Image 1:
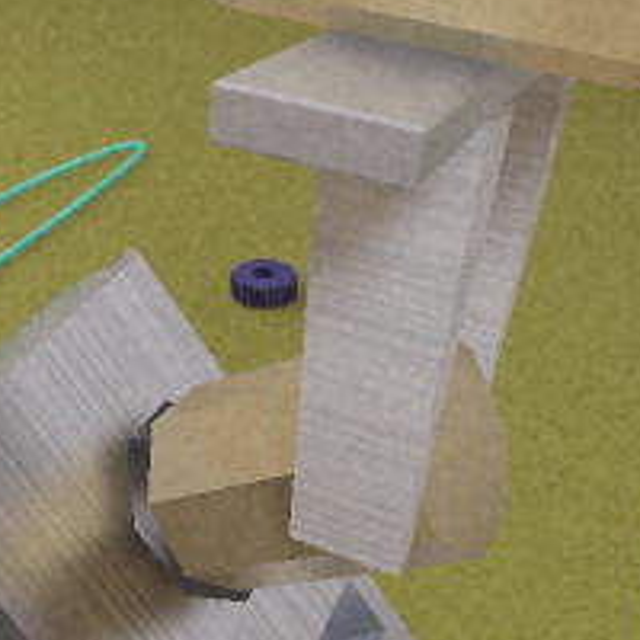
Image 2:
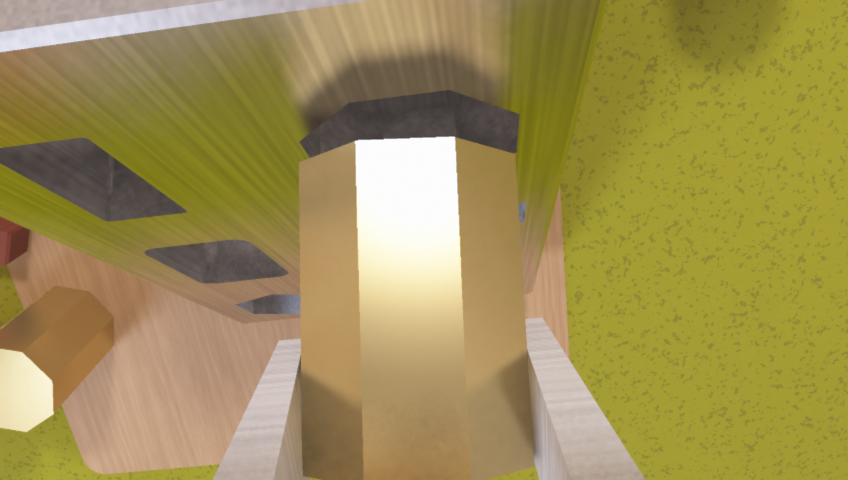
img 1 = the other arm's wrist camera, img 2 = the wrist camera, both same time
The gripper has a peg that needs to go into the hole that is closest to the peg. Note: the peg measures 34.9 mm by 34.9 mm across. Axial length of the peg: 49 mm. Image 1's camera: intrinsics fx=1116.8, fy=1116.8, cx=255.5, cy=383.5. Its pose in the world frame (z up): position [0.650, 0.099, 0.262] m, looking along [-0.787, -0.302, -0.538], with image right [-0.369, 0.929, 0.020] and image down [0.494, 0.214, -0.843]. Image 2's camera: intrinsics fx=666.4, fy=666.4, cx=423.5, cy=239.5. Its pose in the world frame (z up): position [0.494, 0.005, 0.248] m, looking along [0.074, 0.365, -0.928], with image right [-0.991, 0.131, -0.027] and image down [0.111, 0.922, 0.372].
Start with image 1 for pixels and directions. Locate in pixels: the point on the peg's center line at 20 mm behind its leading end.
[306, 469]
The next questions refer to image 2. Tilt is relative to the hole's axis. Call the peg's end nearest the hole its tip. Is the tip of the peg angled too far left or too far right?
Too far right
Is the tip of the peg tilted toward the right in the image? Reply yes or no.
yes
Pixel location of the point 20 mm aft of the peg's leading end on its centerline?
[412, 285]
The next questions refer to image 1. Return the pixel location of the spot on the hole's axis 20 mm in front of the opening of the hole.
[287, 466]
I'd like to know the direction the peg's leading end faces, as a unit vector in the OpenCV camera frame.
[-0.79, 0.21, 0.58]
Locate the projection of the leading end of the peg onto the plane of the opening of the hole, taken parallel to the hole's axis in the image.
[197, 496]
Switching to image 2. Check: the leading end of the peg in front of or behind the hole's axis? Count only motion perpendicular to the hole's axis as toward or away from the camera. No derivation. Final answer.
In front
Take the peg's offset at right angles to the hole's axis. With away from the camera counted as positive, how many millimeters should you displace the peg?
2 mm
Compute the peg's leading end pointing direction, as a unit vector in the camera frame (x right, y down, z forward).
[-0.04, -0.99, 0.15]
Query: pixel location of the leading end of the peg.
[408, 169]
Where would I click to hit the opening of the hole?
[413, 147]
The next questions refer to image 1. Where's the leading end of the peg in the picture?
[216, 488]
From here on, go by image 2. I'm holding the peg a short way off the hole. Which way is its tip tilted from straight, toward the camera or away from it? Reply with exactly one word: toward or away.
toward
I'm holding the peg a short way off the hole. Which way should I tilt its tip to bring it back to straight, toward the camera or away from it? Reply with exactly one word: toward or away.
away
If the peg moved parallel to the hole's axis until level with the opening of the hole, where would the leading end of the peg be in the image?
[406, 143]
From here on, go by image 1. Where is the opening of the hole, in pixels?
[205, 500]
